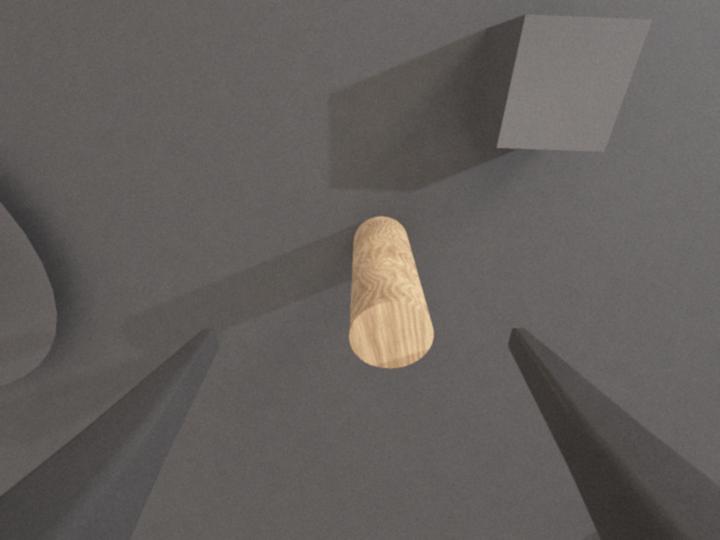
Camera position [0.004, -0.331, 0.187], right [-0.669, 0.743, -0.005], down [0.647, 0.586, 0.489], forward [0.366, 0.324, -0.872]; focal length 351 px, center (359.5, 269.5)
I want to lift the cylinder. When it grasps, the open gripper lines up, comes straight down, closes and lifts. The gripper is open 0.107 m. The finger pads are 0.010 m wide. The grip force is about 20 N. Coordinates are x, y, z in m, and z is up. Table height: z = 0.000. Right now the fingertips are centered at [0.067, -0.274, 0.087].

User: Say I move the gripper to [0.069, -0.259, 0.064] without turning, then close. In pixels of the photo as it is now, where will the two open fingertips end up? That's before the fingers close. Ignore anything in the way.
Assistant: [261, 324] and [506, 323]

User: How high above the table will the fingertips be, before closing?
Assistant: 0.064 m

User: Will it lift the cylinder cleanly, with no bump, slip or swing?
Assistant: Yes.

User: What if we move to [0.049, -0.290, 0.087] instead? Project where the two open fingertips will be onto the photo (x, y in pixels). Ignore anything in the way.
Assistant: [203, 282] and [525, 280]

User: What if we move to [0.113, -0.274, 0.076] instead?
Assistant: [171, 382] and [414, 381]

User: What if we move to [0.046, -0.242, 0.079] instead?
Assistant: [321, 337] and [593, 336]
